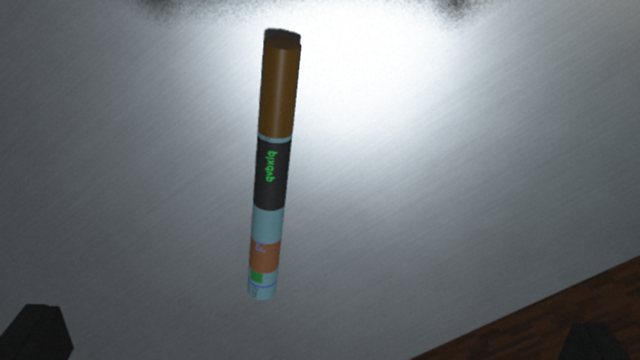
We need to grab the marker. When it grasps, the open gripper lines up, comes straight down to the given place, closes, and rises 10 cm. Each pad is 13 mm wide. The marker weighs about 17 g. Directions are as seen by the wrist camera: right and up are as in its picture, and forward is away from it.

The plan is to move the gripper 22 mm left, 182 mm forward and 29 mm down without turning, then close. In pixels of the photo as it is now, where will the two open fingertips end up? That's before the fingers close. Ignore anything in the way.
(191, 284) and (370, 290)

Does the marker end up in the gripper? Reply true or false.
true
